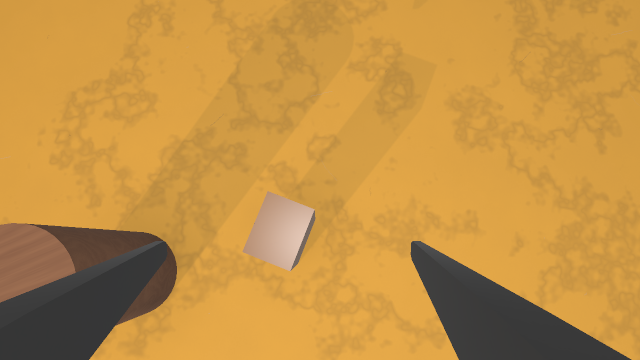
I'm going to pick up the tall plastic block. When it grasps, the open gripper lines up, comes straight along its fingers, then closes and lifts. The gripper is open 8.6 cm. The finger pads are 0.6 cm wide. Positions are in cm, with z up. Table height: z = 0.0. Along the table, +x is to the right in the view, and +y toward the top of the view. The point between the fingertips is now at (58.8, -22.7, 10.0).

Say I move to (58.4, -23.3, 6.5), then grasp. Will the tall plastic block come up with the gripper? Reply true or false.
false
